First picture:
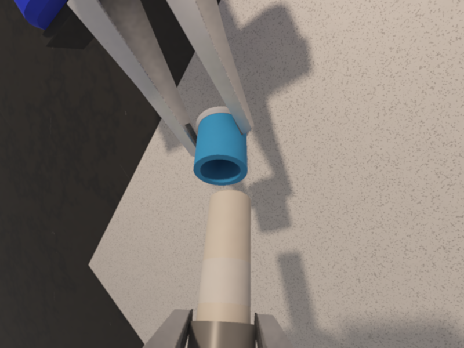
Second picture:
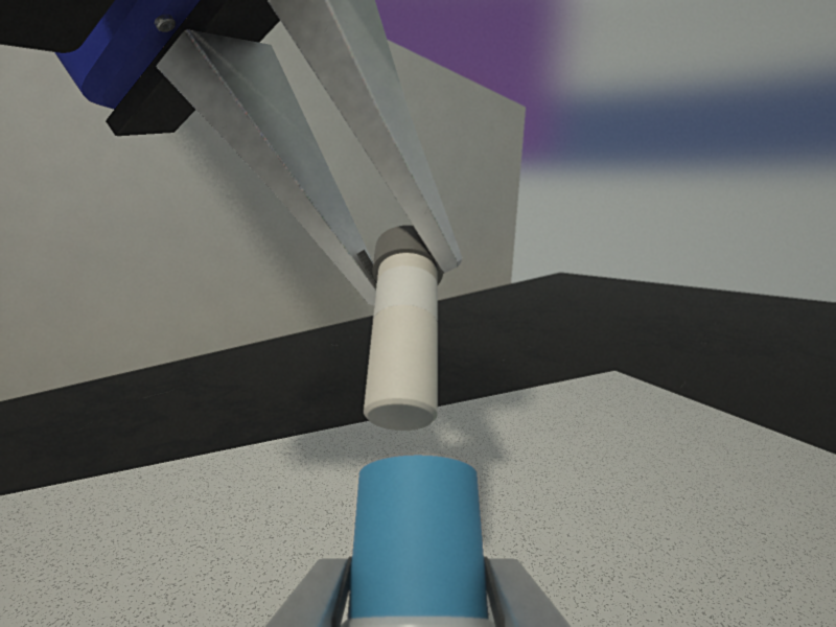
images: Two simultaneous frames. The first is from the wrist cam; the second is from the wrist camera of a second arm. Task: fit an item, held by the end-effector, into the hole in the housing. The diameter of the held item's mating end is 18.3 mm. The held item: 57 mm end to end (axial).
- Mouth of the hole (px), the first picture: (220, 171)
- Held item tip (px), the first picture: (230, 198)
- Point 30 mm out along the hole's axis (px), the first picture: (217, 231)
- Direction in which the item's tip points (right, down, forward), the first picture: [0.05, -0.82, 0.56]
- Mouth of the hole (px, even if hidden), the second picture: (418, 476)
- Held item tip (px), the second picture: (400, 418)
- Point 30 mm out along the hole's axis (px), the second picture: (418, 360)
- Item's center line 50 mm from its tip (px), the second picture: (408, 267)
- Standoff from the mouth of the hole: 15.0 mm
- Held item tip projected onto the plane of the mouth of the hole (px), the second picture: (398, 479)
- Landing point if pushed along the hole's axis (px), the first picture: (231, 171)

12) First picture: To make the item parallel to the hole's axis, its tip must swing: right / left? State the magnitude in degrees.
Left, 2 deg

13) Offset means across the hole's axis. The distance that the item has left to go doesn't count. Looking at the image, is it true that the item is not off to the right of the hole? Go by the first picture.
No

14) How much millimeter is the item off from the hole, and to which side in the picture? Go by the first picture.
5.1 mm to the right

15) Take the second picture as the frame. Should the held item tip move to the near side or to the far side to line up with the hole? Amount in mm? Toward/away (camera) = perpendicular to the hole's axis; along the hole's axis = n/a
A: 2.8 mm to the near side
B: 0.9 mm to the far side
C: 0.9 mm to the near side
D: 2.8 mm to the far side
A

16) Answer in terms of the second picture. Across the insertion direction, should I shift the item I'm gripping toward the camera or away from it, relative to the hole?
I should shift it toward the camera.

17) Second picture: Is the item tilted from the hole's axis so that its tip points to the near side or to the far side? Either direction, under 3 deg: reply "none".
none

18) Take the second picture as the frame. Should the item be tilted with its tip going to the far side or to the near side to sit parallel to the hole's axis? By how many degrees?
Near side, 1 deg
